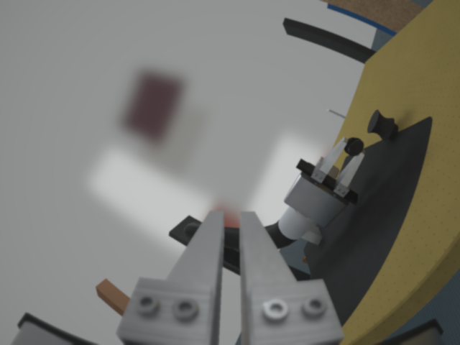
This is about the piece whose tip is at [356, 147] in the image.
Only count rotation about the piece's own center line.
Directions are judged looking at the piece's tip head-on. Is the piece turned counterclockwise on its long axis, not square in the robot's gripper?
no

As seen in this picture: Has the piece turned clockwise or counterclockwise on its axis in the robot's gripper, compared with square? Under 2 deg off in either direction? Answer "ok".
clockwise
